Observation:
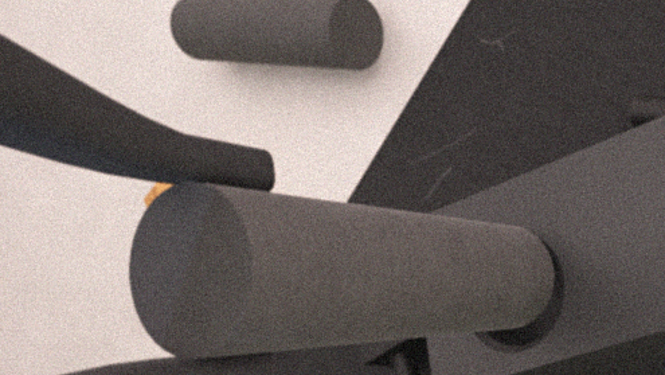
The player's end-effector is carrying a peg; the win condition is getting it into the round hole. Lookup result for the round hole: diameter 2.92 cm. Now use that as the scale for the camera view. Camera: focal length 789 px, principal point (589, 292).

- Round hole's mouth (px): (512, 292)
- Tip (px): (508, 277)
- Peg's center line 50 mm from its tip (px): (389, 274)
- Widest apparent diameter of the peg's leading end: 103 px
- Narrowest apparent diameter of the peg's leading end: 88 px
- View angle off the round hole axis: 35°
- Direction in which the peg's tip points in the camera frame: [0.42, -0.01, 0.91]
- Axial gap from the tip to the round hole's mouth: 3 mm
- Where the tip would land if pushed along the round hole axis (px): (513, 278)
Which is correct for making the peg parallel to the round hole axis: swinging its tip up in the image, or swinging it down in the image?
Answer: Down
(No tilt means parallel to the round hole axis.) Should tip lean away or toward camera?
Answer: toward
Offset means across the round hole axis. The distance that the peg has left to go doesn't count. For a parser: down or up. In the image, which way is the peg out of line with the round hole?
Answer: up
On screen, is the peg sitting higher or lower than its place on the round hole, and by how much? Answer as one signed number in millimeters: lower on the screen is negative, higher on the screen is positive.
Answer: +4 mm
